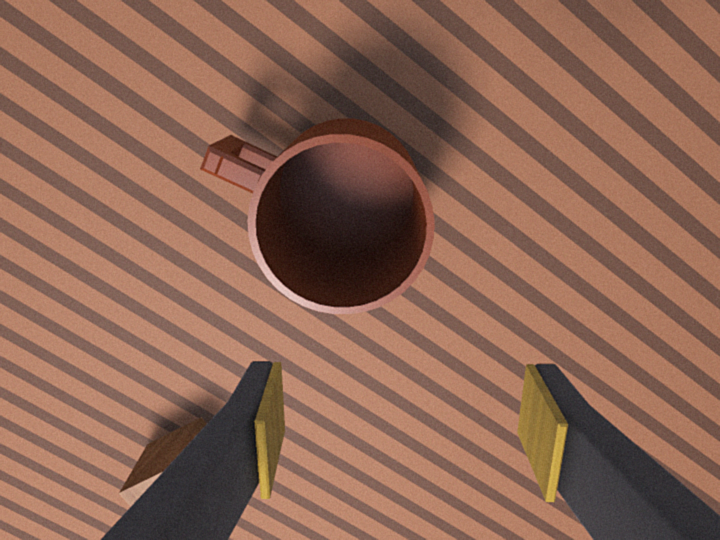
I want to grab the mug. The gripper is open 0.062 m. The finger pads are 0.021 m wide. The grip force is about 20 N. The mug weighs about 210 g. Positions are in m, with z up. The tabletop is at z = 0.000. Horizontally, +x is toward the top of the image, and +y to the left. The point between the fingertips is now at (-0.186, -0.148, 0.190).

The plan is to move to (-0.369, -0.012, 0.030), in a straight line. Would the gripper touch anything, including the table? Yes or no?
Yes

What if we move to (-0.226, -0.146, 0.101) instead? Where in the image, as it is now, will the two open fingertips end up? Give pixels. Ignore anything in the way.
(311, 358) and (451, 359)

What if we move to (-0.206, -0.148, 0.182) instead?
(291, 442) and (506, 444)

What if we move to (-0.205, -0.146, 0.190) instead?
(277, 455) and (503, 457)

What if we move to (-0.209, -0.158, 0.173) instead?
(325, 429) and (528, 431)

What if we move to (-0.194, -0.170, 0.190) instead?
(367, 422) and (600, 425)

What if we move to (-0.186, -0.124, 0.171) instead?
(210, 359) and (420, 361)

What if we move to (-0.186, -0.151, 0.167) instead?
(303, 353) and (508, 354)
